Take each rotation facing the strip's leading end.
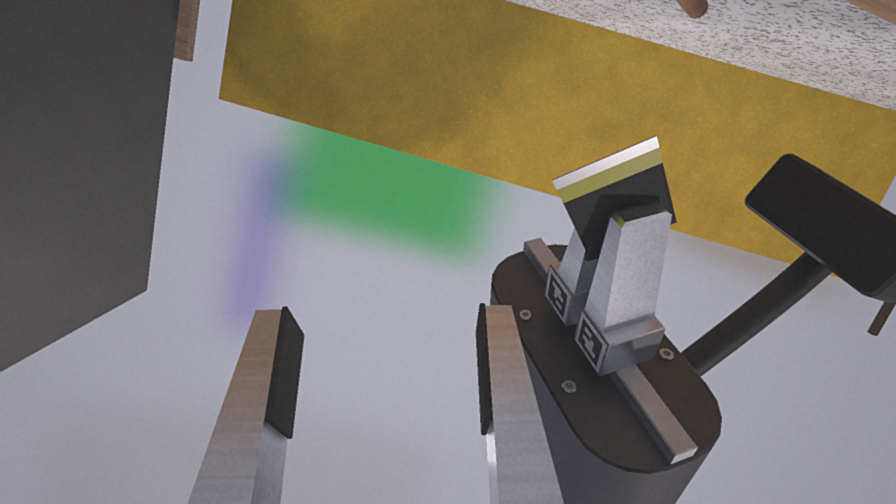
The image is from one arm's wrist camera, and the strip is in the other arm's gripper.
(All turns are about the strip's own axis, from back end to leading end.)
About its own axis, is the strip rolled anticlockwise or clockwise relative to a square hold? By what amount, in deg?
clockwise, 15 degrees
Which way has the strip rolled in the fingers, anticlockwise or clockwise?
clockwise
